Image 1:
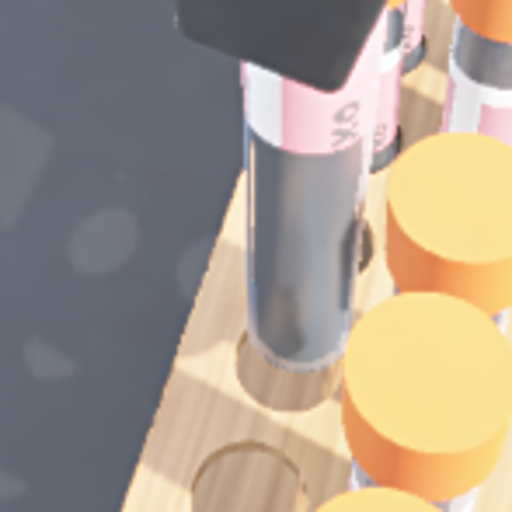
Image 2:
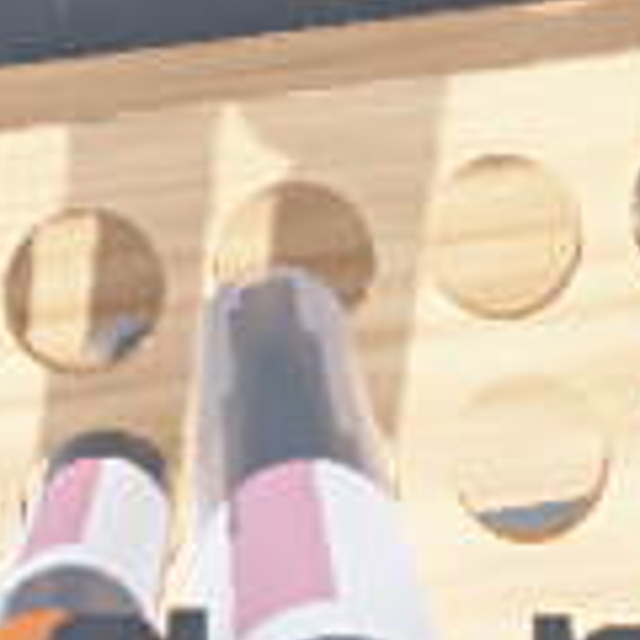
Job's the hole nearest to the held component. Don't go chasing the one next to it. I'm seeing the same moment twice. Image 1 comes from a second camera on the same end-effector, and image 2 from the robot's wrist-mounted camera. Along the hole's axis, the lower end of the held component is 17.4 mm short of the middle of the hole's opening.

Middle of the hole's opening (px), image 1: [288, 360]
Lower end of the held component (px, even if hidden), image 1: [299, 328]
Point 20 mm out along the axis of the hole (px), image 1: [286, 298]
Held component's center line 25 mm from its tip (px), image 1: [303, 229]
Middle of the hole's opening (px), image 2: [295, 263]
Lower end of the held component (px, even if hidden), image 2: [270, 342]
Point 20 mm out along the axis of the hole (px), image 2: [295, 319]
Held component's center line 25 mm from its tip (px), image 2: [284, 439]
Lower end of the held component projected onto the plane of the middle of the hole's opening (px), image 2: [272, 292]
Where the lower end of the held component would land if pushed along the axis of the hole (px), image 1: [300, 380]

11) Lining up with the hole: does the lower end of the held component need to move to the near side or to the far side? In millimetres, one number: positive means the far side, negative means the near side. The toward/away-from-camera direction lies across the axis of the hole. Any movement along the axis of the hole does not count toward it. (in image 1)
+3.3

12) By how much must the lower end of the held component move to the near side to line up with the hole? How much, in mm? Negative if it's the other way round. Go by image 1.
-3.3

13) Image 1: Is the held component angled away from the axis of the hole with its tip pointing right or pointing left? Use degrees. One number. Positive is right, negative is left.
-2

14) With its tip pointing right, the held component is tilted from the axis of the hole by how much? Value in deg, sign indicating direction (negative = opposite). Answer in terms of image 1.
-2

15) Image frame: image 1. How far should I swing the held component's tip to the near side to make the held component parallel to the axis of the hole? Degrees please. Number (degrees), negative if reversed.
-3

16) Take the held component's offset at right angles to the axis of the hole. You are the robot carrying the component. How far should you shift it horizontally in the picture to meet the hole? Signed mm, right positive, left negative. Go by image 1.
-1.7 mm

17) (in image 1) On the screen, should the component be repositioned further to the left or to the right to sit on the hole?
It should be repositioned further to the left.
